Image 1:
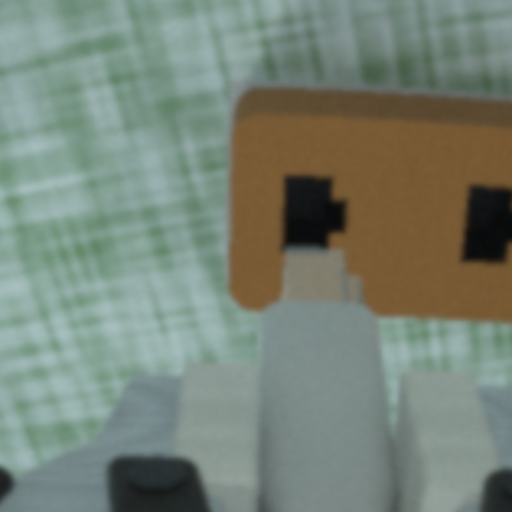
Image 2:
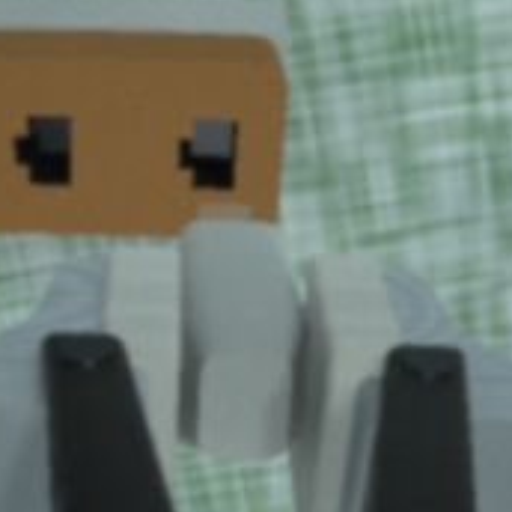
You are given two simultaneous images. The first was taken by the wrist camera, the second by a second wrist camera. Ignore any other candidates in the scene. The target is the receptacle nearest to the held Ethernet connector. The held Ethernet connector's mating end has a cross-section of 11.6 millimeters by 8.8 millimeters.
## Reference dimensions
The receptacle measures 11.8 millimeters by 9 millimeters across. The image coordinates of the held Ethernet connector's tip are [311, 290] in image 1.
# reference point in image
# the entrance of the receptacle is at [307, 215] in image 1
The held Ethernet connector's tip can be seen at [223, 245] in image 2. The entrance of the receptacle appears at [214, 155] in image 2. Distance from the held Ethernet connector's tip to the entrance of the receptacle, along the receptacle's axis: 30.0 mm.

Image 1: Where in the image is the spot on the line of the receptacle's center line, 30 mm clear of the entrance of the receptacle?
[315, 298]
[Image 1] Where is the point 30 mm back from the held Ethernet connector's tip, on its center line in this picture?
[319, 449]
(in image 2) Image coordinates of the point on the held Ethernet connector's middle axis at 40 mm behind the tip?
[239, 369]
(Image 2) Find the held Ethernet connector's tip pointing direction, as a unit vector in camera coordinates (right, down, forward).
[0.02, -0.46, 0.89]
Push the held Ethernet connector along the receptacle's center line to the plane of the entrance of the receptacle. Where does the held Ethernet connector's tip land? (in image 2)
[217, 161]
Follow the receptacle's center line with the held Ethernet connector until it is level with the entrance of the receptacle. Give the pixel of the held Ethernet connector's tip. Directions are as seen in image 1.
[303, 207]
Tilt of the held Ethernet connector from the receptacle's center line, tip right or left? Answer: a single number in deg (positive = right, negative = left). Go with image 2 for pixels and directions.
-1
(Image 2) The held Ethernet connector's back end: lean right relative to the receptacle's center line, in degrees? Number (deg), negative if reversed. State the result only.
1
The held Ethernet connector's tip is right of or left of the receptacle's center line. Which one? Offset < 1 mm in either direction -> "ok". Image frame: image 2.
ok
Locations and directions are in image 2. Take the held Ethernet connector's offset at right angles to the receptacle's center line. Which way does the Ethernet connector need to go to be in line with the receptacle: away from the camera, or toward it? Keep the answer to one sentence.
It needs to go toward the camera.
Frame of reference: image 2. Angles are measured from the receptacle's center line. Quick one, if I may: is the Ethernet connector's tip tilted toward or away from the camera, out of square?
Away
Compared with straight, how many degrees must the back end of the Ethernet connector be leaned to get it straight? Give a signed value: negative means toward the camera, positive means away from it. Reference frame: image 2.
+8°
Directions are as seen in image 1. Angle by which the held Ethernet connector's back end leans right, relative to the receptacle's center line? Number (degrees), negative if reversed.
-1
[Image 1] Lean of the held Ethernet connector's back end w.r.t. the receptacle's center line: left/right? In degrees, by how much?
left, 1°
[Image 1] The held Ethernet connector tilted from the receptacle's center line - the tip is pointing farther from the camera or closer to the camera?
closer
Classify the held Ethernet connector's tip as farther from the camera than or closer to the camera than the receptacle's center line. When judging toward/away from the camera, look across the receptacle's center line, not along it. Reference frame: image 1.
closer
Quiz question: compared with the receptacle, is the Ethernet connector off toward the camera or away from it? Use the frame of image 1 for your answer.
Toward it
